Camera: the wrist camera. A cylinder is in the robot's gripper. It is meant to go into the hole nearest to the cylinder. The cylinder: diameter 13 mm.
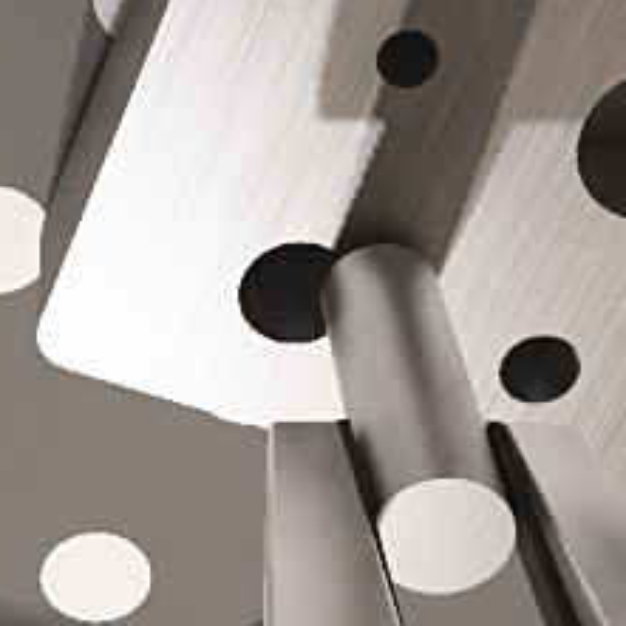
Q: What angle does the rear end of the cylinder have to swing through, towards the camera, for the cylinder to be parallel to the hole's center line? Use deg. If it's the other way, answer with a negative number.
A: 1
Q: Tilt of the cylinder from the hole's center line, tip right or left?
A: Right
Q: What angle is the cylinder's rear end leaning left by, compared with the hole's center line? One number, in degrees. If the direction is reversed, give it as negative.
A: 2
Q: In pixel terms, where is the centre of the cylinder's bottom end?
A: (380, 295)
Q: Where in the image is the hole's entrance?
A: (297, 293)
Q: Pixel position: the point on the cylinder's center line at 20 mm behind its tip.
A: (406, 397)
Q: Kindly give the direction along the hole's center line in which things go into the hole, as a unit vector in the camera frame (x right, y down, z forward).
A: [0.00, -0.43, 0.90]
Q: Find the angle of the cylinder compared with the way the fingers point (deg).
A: 2
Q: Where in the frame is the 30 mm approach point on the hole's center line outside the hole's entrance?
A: (333, 447)
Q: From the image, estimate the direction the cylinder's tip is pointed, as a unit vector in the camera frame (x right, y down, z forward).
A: [0.02, -0.45, 0.89]
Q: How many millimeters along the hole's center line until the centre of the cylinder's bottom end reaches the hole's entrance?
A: 2 mm
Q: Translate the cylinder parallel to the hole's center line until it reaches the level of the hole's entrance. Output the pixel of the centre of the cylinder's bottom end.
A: (376, 284)
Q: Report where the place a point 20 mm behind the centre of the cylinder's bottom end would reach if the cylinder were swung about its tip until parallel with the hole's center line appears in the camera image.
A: (411, 393)
